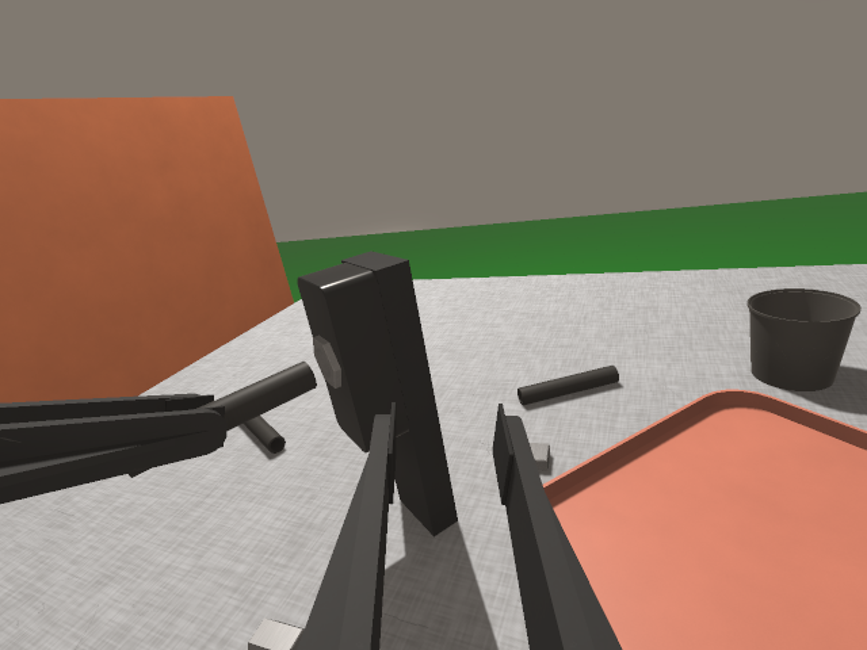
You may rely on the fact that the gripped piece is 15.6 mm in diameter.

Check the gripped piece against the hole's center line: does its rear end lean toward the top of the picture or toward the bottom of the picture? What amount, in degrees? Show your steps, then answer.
Tip at (309, 374)
30 mm back along its center line: (254, 400)
If it were straight, that would be at (252, 398)
The difference has a component of 2.8 px toward the bottom of the picture
At about 2.03 px/mm, that's 2.8 / 2.03 = 1.4 mm
Its rear end leans asin(1.4 / 30) = 3° that way, so its tip points toward the top of the picture
Answer: Down, 3°

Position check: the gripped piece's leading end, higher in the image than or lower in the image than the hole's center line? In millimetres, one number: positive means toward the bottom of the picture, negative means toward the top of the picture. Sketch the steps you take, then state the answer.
Tip at (309, 374), hole at (323, 363)
Gap along the axis ≈ 8.4 mm
Pushed straight in, it lands at (323, 368)
Its miss has a component of 5.1 px toward the bottom of the picture
Scale that way ≈ 1.89 px/mm
Offset = 5.1 / 1.89 = 2.7 mm
Answer: 2.7
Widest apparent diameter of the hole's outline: 32 px
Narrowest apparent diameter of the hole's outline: 8 px
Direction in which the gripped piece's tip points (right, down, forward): [0.76, -0.36, 0.54]
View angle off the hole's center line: 76°
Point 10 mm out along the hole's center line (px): (305, 370)
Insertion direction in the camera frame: [0.82, -0.34, 0.45]
